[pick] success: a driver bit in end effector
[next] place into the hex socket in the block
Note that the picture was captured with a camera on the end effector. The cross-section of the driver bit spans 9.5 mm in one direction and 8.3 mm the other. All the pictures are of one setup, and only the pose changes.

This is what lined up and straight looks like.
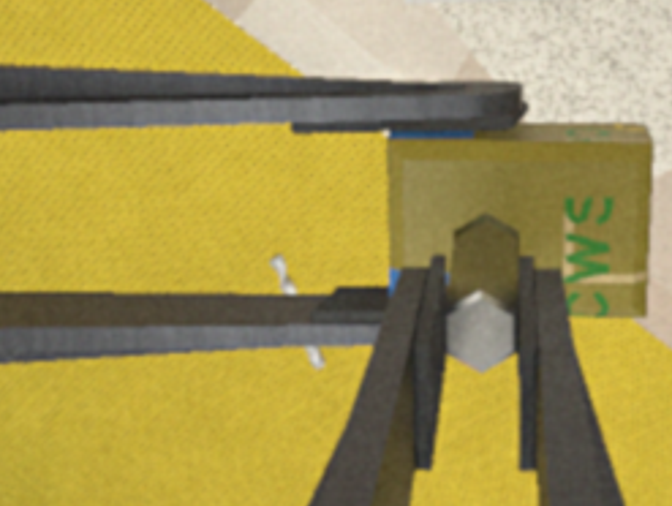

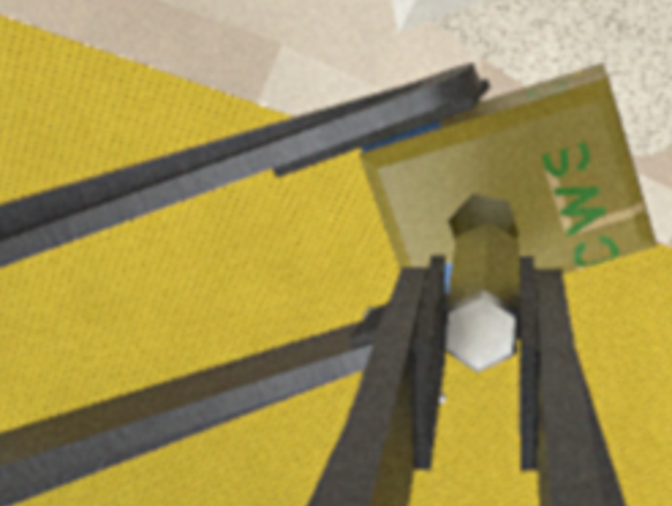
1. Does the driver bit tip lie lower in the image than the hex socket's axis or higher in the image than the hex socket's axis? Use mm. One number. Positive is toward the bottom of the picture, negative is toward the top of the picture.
2.0

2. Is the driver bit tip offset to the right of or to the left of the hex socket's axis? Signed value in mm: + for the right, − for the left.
0.5

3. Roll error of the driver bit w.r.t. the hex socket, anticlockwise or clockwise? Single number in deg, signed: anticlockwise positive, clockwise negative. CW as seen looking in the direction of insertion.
-22

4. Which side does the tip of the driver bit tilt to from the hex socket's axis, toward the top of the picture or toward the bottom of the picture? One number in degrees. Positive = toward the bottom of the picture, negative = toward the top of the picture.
0
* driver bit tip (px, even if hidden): [486, 256]
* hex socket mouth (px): [483, 228]

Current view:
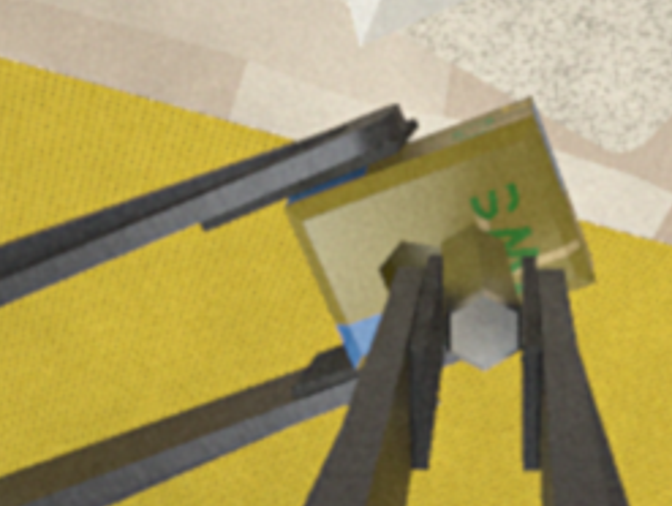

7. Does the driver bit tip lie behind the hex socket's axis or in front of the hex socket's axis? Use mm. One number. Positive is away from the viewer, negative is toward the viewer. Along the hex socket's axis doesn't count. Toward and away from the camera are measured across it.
-3.7

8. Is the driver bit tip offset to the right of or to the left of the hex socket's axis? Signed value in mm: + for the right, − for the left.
7.0

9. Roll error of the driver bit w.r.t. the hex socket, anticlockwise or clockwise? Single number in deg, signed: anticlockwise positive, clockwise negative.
-21

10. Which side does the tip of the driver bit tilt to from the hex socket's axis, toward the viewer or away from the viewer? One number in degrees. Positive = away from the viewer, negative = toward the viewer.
2
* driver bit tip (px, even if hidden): [472, 258]
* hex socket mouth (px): [415, 275]

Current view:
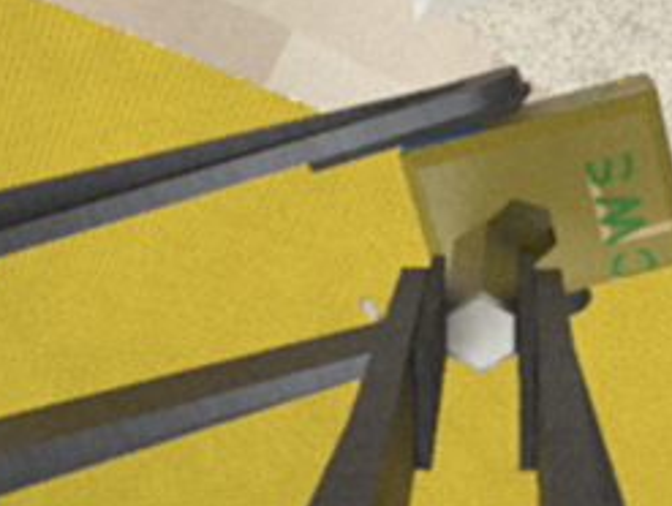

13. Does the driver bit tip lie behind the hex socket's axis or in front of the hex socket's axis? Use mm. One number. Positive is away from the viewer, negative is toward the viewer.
1.8

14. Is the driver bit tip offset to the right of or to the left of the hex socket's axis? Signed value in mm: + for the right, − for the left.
-4.7

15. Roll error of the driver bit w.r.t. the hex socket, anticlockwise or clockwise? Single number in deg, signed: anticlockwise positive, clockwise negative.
-15

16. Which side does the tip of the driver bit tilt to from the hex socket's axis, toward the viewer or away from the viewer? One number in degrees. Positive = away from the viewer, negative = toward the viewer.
0
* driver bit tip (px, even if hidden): [485, 255]
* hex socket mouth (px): [521, 234]

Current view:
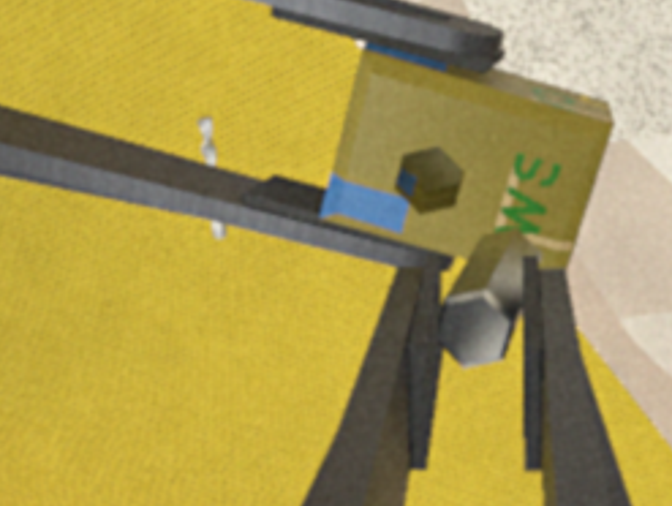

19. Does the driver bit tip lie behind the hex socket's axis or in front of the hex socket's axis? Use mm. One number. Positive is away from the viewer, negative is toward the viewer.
6.2

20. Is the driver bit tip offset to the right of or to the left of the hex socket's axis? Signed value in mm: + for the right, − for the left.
11.9

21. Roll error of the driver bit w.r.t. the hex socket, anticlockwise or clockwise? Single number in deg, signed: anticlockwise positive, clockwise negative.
1

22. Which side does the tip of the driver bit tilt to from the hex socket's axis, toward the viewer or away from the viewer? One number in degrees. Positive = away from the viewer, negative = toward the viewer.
4
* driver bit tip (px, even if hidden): [507, 260]
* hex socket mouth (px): [429, 180]

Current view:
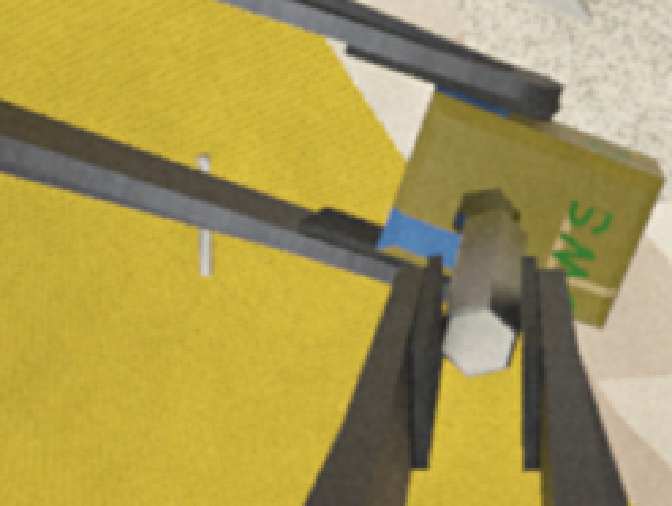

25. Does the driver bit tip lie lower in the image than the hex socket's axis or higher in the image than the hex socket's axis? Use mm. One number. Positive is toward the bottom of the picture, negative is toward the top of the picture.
-1.3

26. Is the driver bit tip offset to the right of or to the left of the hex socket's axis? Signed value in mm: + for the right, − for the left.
1.1

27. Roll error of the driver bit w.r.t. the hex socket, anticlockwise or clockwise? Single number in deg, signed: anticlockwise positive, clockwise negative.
6

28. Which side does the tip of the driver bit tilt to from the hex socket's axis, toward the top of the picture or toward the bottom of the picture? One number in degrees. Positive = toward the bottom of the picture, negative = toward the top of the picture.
-6
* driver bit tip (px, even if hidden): [492, 240]
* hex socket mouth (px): [486, 220]

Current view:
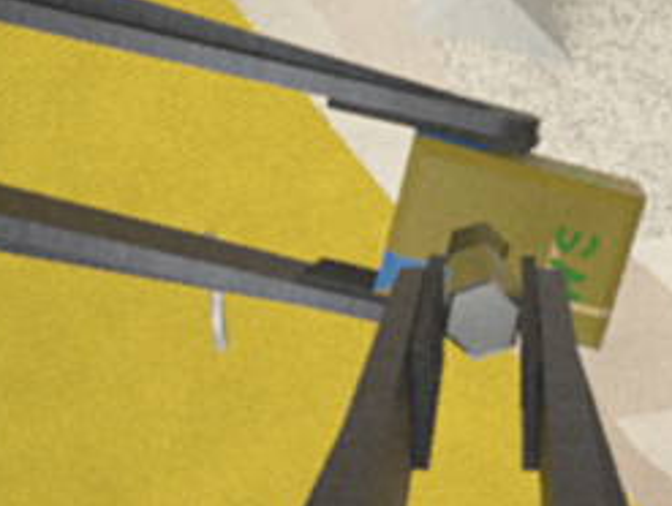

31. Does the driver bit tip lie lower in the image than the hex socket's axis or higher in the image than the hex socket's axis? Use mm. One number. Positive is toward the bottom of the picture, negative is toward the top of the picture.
-1.5

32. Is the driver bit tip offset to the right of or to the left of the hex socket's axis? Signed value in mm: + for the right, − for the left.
0.4

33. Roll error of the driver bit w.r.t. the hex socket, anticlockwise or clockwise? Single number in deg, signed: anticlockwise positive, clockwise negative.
4

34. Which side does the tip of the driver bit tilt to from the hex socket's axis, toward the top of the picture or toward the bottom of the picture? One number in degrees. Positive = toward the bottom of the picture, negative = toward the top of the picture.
6
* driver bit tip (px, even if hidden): [478, 277]
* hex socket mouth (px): [476, 253]
